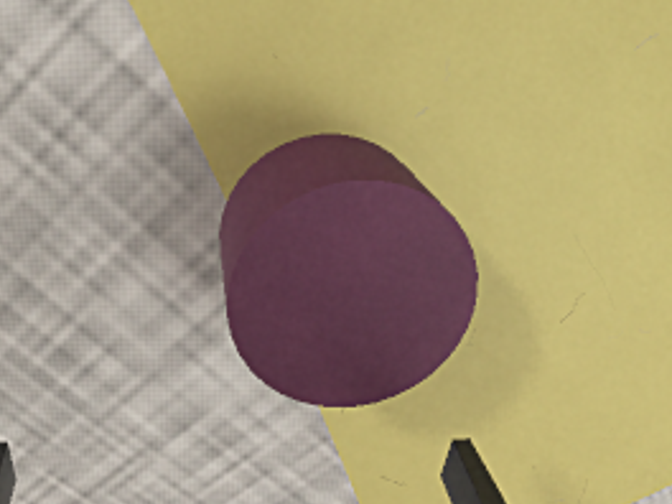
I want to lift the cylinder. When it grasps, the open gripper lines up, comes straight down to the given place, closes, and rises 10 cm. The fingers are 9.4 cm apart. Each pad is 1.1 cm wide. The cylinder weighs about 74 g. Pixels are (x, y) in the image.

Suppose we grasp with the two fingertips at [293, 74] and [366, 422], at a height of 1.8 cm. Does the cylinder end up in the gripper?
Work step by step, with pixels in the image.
Way in: clear.
The fingers overlap it by 1.7 cm from their tips.
Width at the pads: 5.4 cm
Once gripped, the pads press on it head-on.
Weight: about 74 g
Center of mass: [340, 267], 0.1 cm horizontally from the middle of where it's gripped
The pads can hold that.
Answer: Yes
